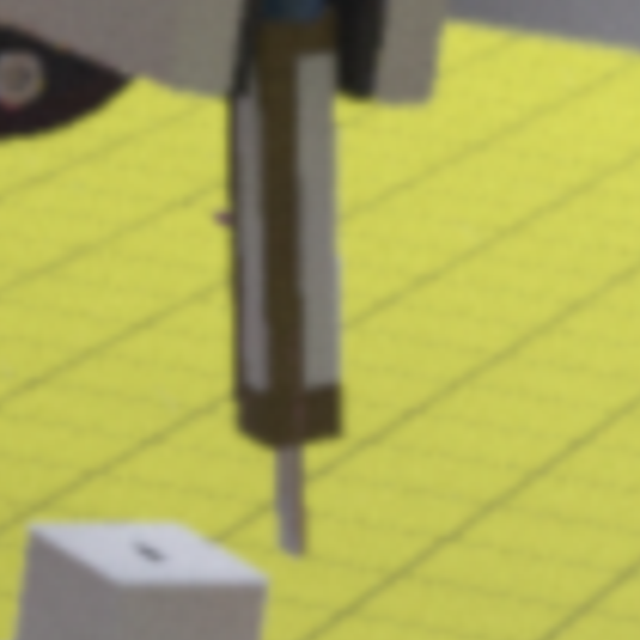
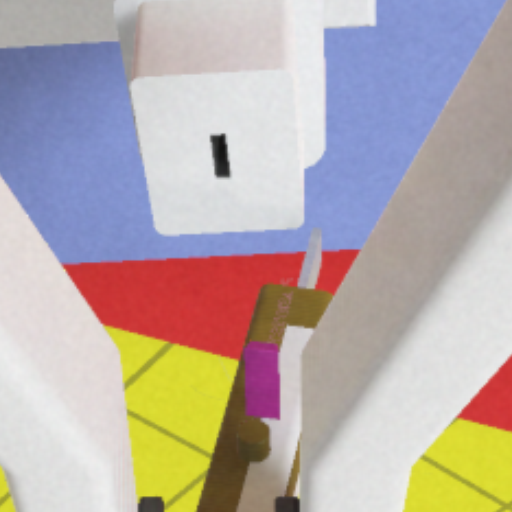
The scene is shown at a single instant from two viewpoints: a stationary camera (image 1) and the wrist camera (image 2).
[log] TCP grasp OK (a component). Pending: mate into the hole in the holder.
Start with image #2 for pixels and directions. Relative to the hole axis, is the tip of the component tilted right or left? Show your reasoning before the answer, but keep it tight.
Tip at (317, 245)
30 mm back along its center line: (249, 502)
If it were straight, that would be at (319, 507)
The difference has a component of 70.1 px left
At about 12.74 px/mm, that's 70.1 / 12.74 = 5.5 mm
Its tail end leans asin(5.5 / 30) = 11° that way, so its tip points right
Answer: Right
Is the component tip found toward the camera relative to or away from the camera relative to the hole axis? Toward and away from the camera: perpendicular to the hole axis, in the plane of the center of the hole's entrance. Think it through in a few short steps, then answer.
Image #2: tip at (317, 245), hole at (220, 156)
Image #1: tip at (292, 552), hole at (148, 552)
Let g be the gap along the axis, d the offset away from image #2's camera, and s the offset to the right in image #2
s ≈ 8.6 mm
In image #2 it looks 7.0 mm out along the axis: 0.63 g + 0.78 d - 0.04 s = 7.0
In image #1 it looks 1.4 mm out along the axis: 0.97 g - 0.21 d + 0.09 s = 1.4
Solving: g = 2.3 mm, d = 7.6 mm
Answer: Away
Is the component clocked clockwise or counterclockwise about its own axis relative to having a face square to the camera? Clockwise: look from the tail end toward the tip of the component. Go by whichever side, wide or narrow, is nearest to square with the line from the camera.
Counterclockwise
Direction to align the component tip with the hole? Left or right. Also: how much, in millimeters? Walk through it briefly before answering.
Tip at (317, 245), hole at (220, 156)
Gap along the axis ≈ 2.3 mm
Pushed straight in, it lands at (317, 227)
Its miss has a component of 97.6 px right
Scale that way ≈ 11.41 px/mm
Offset = 97.6 / 11.41 = 8.6 mm
Answer: Left, 8.6 mm
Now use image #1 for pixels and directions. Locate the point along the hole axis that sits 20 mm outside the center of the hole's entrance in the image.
(184, 297)
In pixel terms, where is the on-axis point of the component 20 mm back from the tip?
(285, 297)
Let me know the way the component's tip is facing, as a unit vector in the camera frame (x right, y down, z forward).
[0.09, 0.91, 0.40]
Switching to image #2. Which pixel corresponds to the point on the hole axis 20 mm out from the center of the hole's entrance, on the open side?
(213, 322)
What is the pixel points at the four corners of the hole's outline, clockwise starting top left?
(211, 135), (224, 135), (229, 176), (216, 177)
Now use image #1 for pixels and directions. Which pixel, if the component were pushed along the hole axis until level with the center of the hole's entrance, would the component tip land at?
(287, 581)
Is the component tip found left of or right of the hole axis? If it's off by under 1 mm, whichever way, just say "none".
Right
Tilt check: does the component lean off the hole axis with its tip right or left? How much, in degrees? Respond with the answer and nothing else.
Right, 10 deg
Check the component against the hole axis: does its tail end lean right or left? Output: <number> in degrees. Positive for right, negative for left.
-10
